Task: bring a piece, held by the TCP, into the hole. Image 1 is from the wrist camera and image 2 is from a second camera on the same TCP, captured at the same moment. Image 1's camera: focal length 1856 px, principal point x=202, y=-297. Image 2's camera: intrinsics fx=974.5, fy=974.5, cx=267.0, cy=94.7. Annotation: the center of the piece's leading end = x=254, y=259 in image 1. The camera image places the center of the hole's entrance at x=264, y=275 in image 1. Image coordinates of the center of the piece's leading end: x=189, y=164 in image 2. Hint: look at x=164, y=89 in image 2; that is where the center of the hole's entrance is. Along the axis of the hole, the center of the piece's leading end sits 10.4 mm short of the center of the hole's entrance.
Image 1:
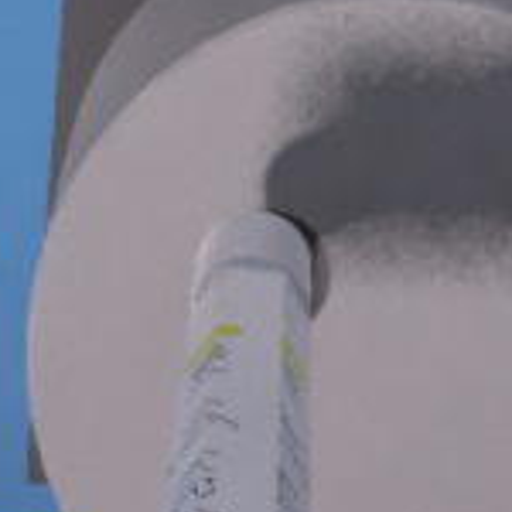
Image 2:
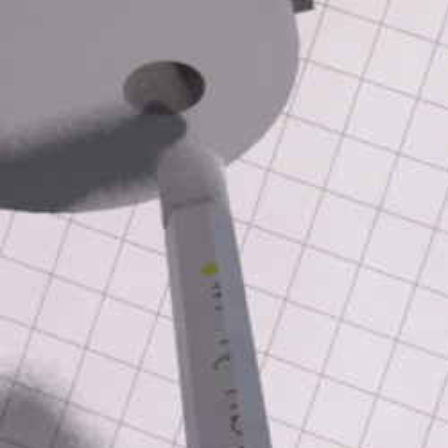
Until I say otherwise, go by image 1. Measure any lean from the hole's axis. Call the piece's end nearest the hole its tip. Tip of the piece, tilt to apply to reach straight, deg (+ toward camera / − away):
-4.7°
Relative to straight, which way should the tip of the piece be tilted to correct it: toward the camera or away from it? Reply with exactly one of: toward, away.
away
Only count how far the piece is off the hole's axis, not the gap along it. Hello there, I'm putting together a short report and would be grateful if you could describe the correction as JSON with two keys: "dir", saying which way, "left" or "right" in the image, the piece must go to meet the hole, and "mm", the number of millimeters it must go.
{"dir": "right", "mm": 0.7}
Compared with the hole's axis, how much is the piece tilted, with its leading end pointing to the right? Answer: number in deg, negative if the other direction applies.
3.9
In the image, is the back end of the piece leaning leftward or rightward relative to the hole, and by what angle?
Leftward, 3.9°
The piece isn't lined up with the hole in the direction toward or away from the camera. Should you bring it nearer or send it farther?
Farther
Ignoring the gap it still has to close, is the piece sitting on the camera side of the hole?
Yes
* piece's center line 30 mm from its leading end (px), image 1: x=240, y=452
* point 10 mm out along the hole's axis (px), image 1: x=269, y=317
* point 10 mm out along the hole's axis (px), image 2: x=168, y=144
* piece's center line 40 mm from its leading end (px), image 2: x=227, y=434
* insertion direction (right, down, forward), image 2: [-0.13, -0.75, 0.65]
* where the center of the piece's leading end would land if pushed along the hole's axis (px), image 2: x=184, y=107
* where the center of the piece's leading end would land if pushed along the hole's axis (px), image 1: x=251, y=218
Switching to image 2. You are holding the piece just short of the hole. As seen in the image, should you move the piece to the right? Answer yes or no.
No
